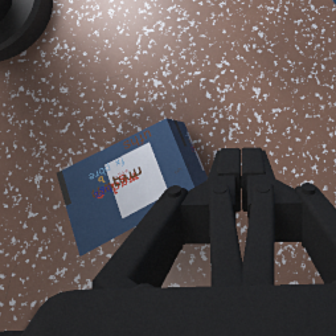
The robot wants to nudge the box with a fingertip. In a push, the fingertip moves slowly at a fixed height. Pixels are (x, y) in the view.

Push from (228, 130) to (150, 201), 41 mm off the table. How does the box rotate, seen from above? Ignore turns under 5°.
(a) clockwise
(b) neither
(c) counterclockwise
a
